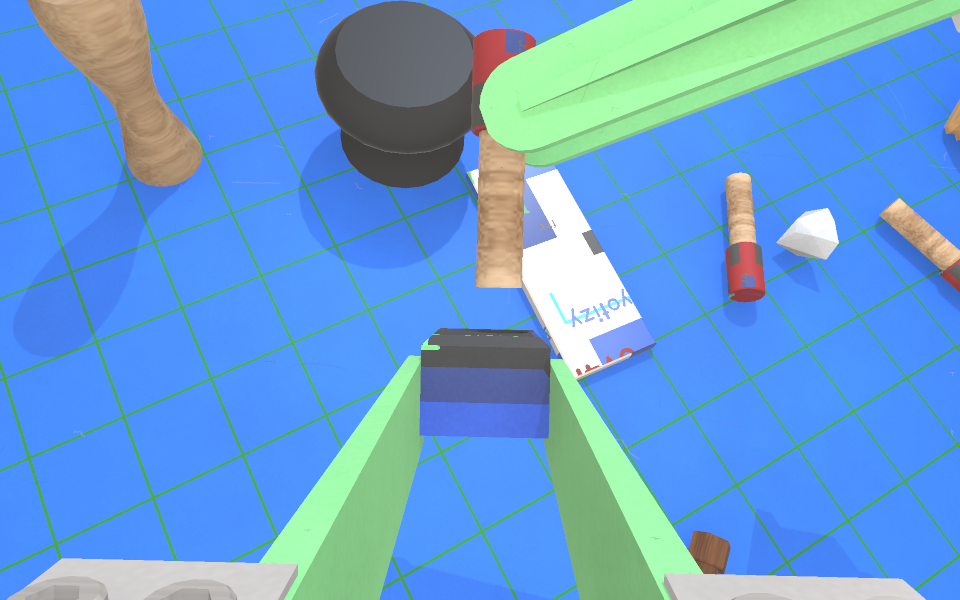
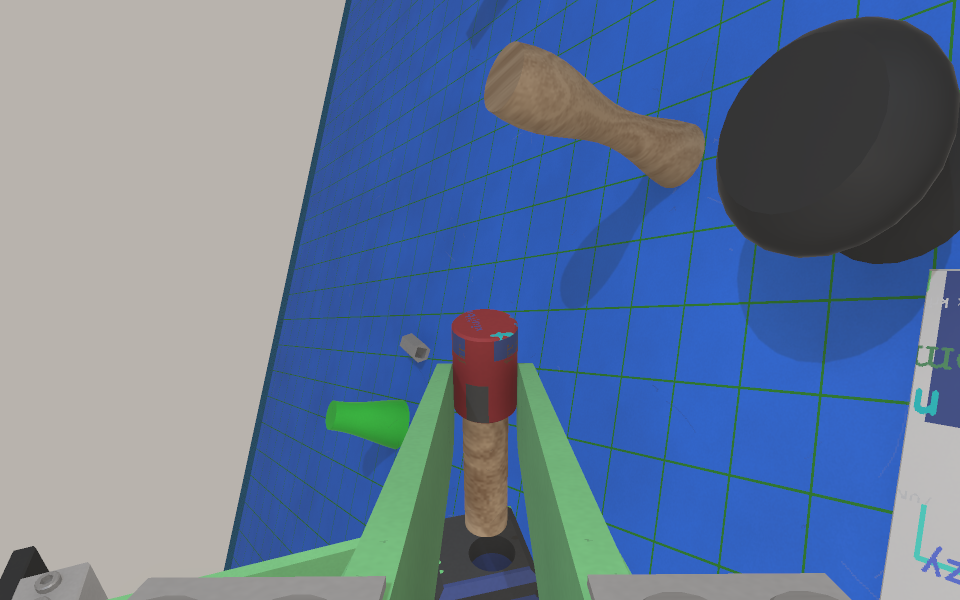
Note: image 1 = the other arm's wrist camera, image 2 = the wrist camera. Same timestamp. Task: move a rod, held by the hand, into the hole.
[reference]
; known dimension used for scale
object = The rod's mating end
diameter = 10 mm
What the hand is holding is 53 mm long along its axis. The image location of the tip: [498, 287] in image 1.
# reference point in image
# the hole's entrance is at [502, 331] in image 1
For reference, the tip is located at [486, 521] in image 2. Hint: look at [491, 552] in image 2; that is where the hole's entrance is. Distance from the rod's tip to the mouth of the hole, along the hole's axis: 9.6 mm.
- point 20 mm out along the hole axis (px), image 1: [504, 239]
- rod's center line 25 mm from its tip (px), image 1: [501, 171]
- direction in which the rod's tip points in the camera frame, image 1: [-0.02, 1.00, 0.02]
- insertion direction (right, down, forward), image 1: [-0.02, 1.00, 0.02]
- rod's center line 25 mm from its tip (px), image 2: [485, 436]
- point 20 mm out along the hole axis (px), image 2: [491, 489]
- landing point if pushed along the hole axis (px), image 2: [486, 550]
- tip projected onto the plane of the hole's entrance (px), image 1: [497, 331]
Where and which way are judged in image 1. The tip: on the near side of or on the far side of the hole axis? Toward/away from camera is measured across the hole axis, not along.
near side
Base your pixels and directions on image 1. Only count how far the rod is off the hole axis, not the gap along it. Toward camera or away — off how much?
1 mm toward the camera.
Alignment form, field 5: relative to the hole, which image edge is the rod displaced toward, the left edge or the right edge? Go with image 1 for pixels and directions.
Left edge
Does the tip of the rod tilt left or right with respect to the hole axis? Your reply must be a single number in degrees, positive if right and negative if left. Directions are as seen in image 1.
0
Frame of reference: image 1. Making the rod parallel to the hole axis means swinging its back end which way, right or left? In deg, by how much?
0°
